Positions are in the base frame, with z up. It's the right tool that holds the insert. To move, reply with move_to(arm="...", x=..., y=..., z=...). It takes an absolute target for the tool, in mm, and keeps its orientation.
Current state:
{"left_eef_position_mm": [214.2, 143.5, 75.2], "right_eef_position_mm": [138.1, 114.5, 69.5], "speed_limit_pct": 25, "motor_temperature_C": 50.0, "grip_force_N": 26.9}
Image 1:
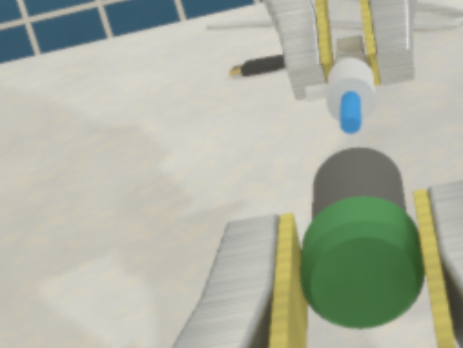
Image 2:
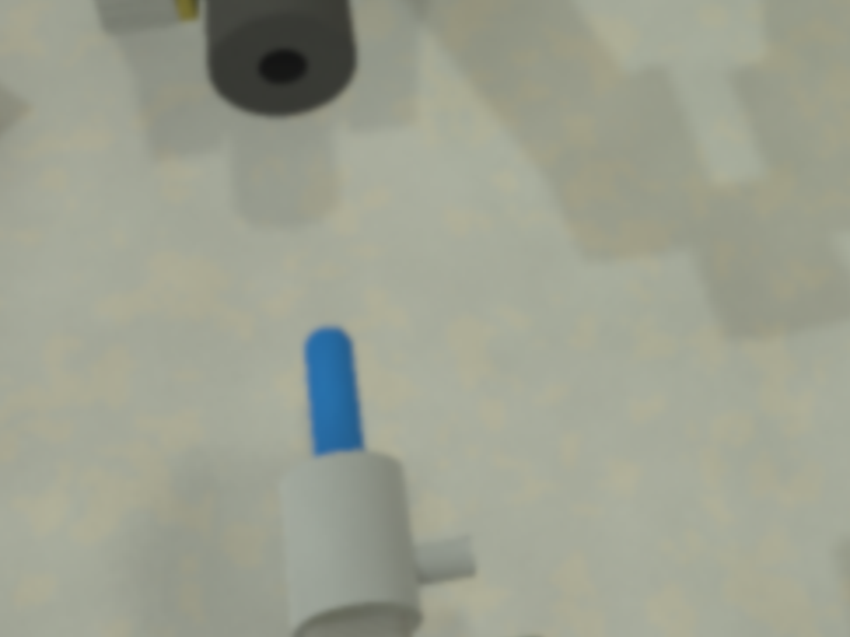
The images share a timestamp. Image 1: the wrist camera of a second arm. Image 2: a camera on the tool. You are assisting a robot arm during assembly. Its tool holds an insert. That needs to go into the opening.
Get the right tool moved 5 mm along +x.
move_to(arm="right", x=143.1, y=114.5, z=69.5)
